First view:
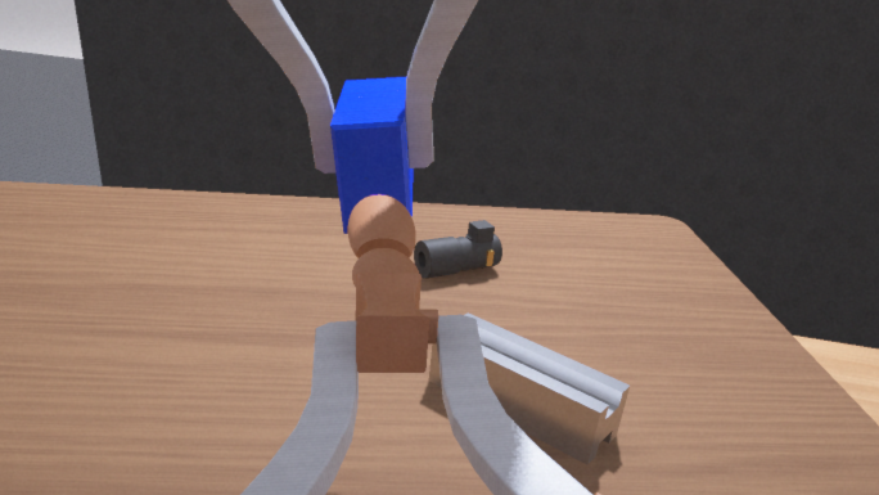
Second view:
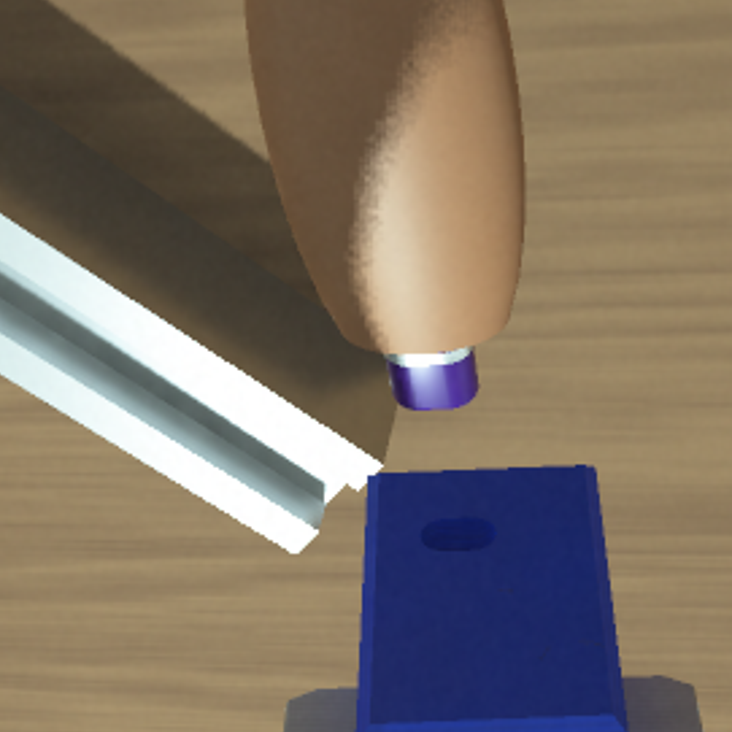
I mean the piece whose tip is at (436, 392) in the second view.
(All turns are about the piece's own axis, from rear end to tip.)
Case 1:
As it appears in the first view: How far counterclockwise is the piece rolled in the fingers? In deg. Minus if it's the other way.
-5.1
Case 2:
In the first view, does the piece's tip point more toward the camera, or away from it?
away
